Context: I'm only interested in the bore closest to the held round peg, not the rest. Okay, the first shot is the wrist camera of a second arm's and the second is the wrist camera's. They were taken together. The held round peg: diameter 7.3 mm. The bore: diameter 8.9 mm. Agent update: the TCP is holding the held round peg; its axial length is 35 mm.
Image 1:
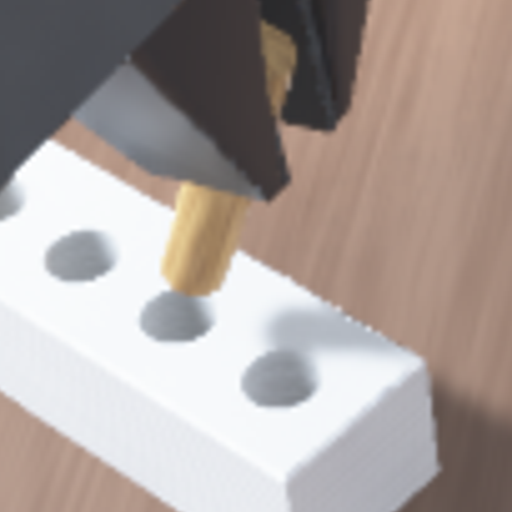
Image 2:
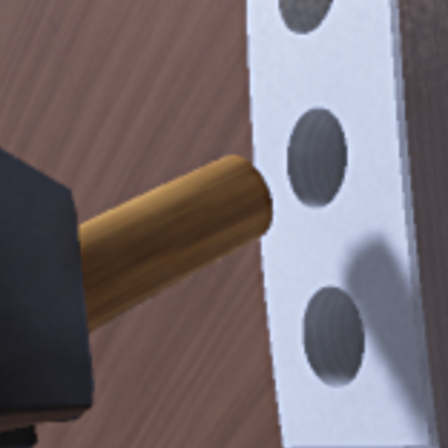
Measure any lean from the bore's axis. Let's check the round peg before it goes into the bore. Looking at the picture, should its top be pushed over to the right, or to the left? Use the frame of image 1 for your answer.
Left
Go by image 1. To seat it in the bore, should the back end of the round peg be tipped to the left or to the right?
left
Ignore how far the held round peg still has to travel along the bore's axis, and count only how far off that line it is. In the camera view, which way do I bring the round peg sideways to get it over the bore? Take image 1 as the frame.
To the left
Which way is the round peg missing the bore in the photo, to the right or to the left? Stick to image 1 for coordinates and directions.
It's missing it to the right.
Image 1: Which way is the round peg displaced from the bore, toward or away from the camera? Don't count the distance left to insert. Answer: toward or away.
toward
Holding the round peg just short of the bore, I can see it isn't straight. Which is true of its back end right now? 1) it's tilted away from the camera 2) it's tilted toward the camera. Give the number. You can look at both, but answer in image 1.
2
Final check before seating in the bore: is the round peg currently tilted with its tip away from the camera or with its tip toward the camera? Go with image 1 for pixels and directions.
It is tilted with its tip 13° away from the camera.
